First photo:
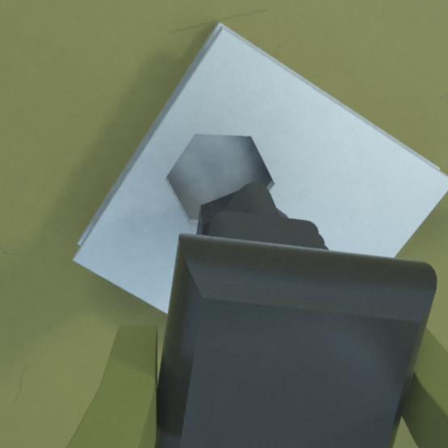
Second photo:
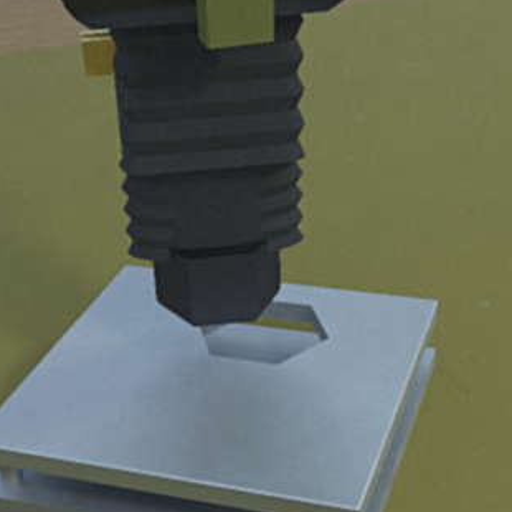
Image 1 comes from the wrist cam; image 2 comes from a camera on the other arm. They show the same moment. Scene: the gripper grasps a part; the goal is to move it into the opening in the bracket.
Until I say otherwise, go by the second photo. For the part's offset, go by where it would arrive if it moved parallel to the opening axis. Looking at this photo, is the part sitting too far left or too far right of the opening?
It's sitting too far left.
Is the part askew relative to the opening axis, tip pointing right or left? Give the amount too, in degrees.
0°
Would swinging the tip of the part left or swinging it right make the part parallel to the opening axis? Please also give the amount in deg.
0°
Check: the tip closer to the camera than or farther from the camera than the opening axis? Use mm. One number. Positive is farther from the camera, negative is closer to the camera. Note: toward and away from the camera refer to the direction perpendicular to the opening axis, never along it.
-7.5
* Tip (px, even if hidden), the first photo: (239, 232)
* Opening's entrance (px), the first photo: (219, 181)
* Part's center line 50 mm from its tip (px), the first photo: (260, 312)
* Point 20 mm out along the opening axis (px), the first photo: (224, 203)
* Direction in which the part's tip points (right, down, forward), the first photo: [0.00, -0.34, 0.94]
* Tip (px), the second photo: (219, 298)
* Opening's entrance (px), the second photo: (262, 329)
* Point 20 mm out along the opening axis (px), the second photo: (259, 255)
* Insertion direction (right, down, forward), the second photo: [0.05, 0.85, 0.53]
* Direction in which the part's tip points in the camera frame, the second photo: [0.05, 0.85, 0.53]
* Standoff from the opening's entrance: 13.2 mm
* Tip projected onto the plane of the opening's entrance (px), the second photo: (222, 347)
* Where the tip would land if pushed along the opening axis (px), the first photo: (235, 216)
